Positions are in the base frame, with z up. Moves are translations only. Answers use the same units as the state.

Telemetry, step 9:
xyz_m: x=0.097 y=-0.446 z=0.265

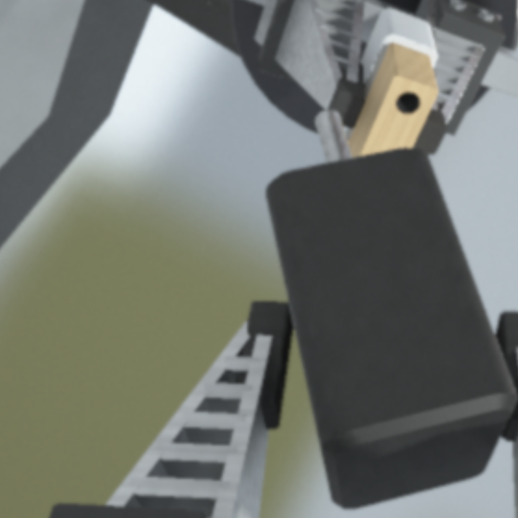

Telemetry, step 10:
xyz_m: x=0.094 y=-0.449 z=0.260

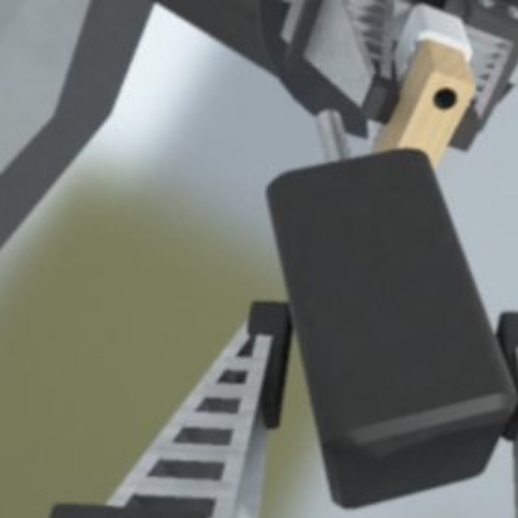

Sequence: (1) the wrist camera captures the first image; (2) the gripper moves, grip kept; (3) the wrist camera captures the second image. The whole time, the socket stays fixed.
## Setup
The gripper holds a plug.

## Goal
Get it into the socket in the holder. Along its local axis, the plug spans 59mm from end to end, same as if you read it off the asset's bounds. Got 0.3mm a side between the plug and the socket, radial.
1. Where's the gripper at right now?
x=0.094 y=-0.449 z=0.260
